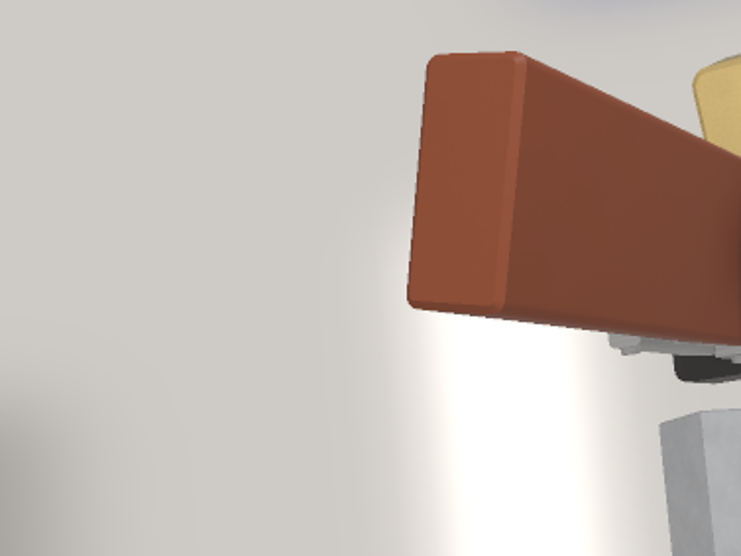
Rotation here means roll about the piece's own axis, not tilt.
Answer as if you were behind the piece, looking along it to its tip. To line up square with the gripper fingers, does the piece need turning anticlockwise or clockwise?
Clockwise

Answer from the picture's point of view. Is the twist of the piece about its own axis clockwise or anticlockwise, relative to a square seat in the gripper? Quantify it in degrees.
13.5° clockwise

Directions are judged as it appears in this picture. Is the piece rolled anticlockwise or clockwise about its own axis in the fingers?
Clockwise

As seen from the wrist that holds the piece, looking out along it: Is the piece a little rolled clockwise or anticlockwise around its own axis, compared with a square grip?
Anticlockwise
